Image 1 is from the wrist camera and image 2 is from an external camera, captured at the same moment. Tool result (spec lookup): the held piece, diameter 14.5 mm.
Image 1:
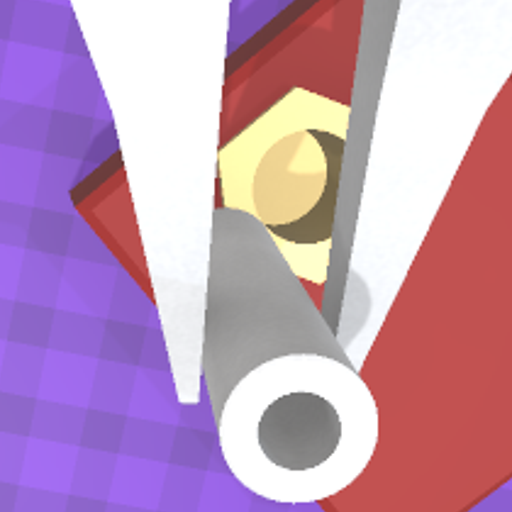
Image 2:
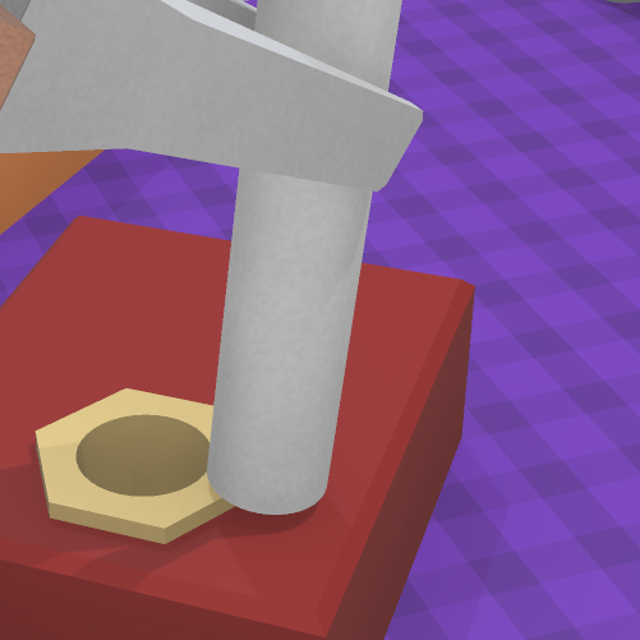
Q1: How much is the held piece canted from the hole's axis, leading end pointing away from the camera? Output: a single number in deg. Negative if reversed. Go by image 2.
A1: 1
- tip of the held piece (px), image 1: (225, 255)

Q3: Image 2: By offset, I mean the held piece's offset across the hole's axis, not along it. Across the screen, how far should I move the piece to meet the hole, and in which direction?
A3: 14.9 mm to the left
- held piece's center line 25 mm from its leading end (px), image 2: (289, 301)

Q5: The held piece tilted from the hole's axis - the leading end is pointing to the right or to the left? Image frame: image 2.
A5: left
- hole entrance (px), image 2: (144, 454)
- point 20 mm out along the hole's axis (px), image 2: (141, 316)
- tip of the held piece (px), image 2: (266, 475)
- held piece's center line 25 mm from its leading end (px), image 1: (241, 293)
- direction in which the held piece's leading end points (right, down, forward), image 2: [-0.05, 0.84, 0.54]
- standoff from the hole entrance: 0.8 mm

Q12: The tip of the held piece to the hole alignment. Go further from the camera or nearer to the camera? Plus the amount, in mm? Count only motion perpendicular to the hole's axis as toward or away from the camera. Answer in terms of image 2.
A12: further, 5.3 mm
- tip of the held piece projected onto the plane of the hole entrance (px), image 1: (224, 255)
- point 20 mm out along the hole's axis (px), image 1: (340, 200)
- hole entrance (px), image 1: (308, 187)
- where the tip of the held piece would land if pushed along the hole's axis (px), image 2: (266, 480)
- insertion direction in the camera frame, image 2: [0.03, 0.86, 0.51]
